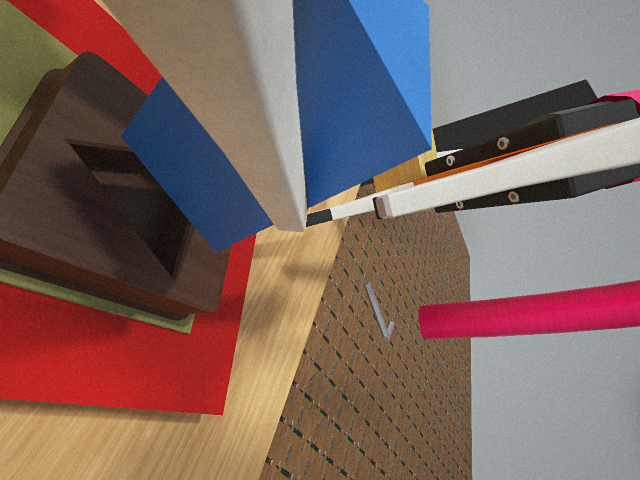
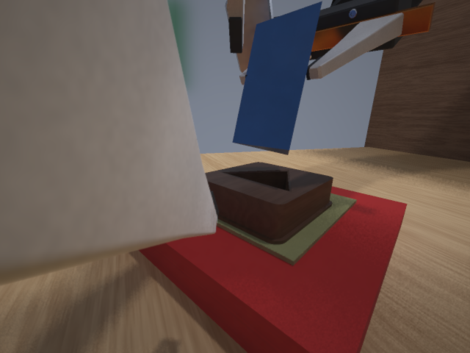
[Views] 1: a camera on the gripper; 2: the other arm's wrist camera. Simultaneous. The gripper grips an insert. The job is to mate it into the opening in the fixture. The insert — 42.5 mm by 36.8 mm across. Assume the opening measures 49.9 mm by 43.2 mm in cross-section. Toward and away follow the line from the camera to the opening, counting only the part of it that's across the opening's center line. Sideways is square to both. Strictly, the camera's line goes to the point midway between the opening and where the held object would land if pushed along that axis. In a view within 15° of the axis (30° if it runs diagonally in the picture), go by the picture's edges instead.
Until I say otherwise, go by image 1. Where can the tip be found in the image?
(199, 179)
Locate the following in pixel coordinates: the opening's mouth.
(158, 194)
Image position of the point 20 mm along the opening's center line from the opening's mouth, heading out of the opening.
(197, 179)
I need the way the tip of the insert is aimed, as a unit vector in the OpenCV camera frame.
[-0.69, 0.26, 0.68]
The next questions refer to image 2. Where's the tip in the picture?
(269, 149)
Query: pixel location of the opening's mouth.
(266, 176)
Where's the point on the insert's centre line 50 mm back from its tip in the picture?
(286, 69)
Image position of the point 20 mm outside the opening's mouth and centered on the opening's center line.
(268, 146)
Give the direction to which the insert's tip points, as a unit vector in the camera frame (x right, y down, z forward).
[-0.20, 0.98, 0.07]
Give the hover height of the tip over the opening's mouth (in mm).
18.5 mm
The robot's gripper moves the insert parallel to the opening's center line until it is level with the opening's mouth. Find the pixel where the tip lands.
(266, 177)
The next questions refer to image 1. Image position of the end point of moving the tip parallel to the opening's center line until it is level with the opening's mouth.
(163, 192)
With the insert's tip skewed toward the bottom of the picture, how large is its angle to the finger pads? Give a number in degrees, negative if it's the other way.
-1.4
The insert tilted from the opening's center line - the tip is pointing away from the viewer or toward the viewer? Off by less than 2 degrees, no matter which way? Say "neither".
away
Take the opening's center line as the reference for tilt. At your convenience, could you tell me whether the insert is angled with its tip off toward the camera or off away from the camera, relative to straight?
Away
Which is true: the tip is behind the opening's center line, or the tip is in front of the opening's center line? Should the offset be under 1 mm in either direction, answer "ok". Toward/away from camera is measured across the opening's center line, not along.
behind
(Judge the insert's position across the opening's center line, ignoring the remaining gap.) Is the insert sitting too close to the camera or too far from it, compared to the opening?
Too far
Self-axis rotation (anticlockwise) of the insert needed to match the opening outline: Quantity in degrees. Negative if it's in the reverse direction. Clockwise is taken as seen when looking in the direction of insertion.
+2.6
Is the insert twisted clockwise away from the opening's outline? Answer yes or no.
Yes
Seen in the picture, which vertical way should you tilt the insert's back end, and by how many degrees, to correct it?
Down, 10.5°
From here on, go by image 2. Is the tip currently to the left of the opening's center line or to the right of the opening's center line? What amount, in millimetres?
right, 0.4 mm
